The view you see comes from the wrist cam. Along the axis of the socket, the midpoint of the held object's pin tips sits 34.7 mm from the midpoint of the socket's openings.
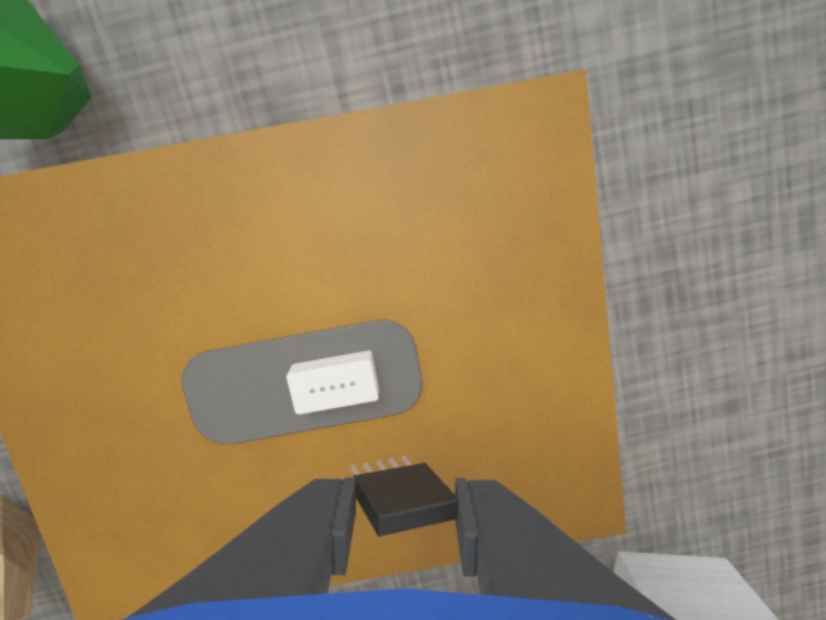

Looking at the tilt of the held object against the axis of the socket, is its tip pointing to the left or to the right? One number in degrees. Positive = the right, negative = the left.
-18.5
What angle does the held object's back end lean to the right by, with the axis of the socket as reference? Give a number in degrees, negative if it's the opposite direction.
18.5
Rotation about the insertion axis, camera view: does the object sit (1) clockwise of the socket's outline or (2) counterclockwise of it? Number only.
1
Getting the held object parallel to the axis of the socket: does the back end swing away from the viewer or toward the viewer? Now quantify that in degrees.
7.1 degrees away
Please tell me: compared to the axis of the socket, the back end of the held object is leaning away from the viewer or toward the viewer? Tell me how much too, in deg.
7.1 degrees toward
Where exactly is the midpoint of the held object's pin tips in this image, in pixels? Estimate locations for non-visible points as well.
[378, 462]
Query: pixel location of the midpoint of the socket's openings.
[332, 388]
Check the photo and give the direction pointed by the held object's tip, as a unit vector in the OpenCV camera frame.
[-0.37, -0.17, 0.91]
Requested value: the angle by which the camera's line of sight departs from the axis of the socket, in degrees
23.4
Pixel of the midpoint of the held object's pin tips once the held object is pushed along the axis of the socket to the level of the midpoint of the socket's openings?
[381, 390]
